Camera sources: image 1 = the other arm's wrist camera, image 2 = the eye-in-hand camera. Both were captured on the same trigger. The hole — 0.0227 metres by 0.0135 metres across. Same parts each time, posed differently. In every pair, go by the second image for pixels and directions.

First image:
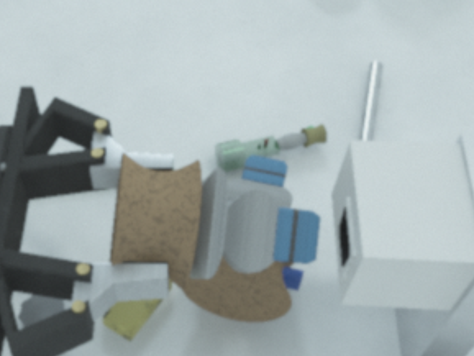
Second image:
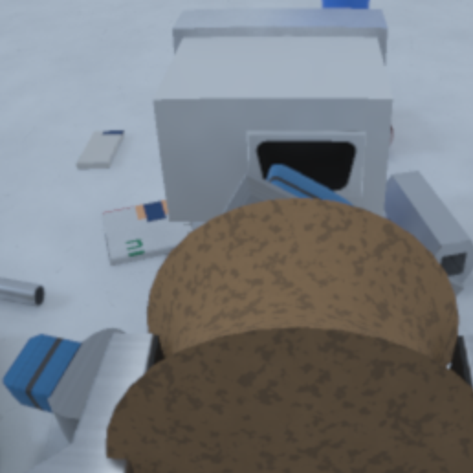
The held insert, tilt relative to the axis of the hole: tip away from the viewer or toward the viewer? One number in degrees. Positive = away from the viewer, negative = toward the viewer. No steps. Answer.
7
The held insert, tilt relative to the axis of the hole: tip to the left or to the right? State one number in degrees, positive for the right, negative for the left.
0
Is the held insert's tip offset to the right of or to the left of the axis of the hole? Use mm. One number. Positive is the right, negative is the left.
-0.5
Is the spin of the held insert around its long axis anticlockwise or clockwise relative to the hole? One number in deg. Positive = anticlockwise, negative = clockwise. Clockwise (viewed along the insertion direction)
-30
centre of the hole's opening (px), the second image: [306, 166]
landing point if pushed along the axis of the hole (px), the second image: [303, 172]

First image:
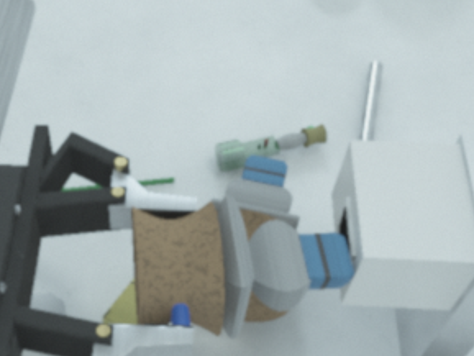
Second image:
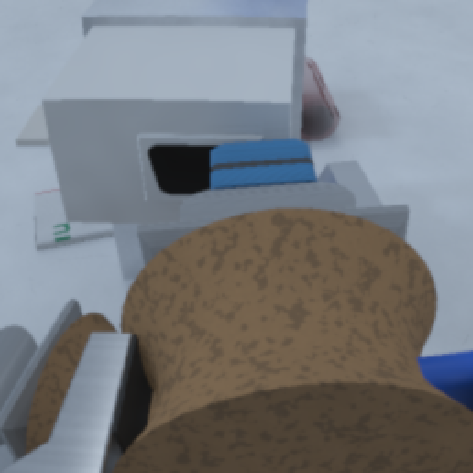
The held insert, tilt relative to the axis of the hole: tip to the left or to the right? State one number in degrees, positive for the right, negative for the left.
-7
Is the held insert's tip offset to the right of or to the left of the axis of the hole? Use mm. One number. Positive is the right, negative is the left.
12.0
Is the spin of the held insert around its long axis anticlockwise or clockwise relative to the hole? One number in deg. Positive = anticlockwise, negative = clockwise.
2
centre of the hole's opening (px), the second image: [200, 171]
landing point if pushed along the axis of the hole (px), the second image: [260, 155]

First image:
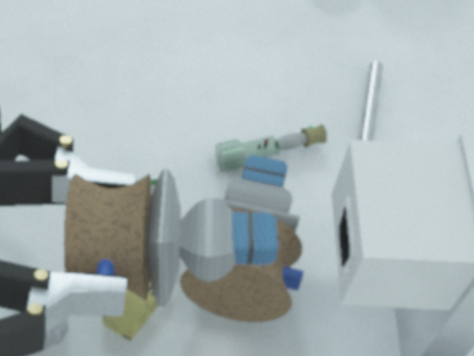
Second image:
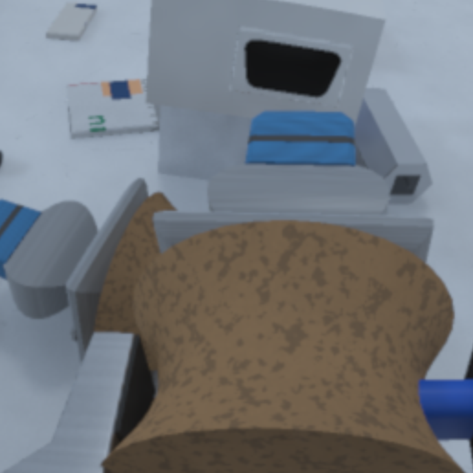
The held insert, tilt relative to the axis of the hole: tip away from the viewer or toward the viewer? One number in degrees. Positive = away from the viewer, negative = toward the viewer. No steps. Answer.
-3
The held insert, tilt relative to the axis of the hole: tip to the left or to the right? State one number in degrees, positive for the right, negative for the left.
0
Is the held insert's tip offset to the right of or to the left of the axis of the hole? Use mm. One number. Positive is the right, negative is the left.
3.7
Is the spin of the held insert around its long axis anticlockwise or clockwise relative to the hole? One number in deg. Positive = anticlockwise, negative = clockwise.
10
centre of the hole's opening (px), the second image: [290, 69]
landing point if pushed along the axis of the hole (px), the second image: [306, 64]

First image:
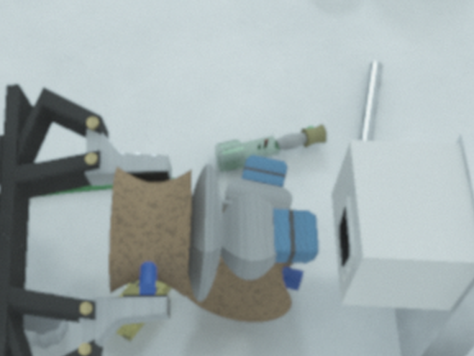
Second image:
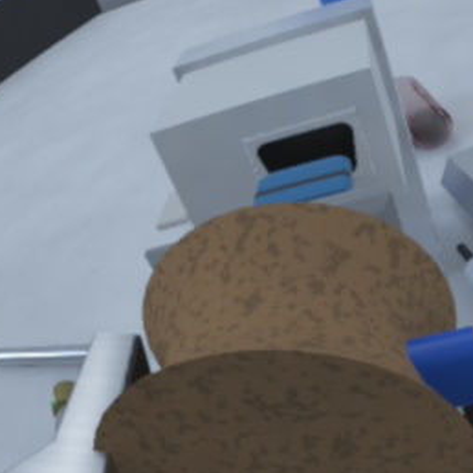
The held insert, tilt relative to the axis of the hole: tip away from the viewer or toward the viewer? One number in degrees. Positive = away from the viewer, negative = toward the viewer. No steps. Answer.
0
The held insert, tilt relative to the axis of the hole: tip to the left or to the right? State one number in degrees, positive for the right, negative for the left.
0
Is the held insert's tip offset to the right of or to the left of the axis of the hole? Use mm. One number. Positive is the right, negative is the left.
0.4
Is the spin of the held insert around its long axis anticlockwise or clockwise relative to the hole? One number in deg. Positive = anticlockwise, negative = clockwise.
0
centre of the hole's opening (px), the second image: [310, 158]
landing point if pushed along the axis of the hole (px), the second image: [312, 160]
